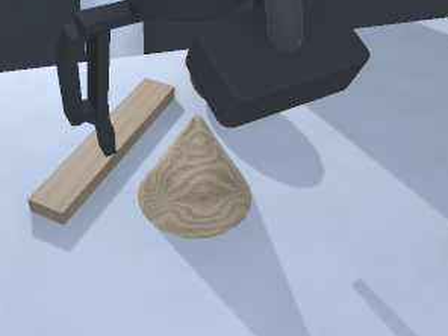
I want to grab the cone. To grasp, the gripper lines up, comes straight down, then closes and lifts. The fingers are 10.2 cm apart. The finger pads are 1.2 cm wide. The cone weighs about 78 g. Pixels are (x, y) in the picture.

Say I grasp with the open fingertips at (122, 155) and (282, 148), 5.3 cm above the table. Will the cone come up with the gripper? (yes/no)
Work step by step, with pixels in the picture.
Way in: clear.
The fingers overlap it by 0.5 cm from their tips.
They only catch its edge, so the first finger pushes it aside.
Answer: no
